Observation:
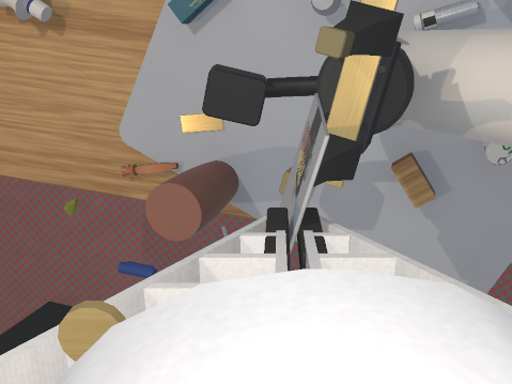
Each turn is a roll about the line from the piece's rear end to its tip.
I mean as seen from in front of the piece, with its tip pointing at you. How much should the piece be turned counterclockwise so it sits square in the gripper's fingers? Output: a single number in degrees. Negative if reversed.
-17
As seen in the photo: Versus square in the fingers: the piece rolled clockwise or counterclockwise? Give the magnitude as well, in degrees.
17° clockwise
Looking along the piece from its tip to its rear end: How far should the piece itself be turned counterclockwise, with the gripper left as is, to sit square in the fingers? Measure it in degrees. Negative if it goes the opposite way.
-17
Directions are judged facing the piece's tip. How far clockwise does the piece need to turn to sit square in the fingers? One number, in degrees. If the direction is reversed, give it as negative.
17
